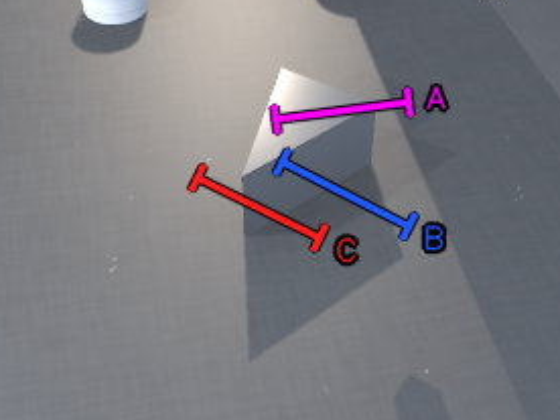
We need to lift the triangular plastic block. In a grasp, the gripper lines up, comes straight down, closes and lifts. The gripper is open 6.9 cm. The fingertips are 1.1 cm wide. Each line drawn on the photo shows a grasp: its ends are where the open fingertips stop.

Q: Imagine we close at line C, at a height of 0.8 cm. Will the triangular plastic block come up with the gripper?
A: Yes
